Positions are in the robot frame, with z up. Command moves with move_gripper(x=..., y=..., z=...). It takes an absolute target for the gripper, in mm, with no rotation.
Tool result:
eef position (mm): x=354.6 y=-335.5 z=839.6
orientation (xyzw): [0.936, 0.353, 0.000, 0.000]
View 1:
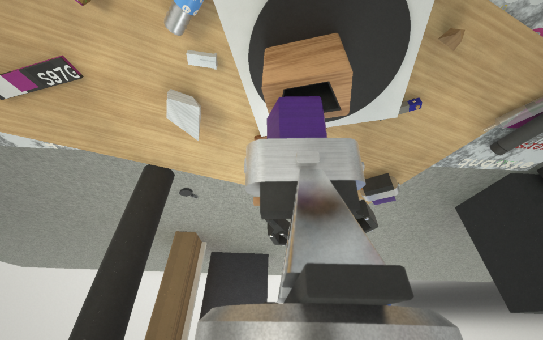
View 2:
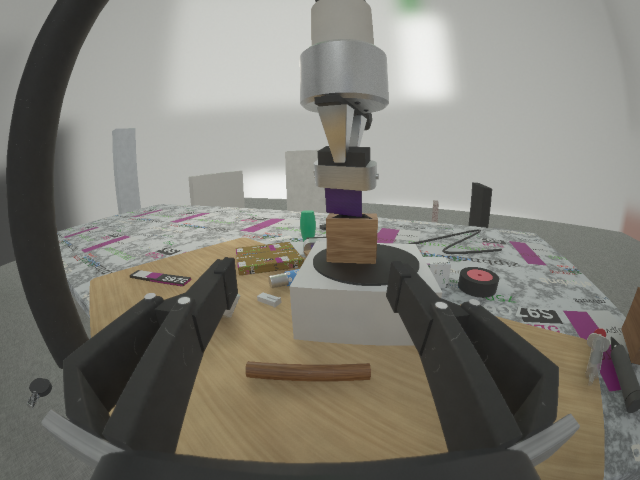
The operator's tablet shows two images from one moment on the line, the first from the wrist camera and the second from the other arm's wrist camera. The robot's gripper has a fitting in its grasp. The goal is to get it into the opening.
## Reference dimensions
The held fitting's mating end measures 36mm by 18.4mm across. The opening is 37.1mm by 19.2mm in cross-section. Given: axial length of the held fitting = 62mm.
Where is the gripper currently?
x=354.6 y=-335.5 z=839.6
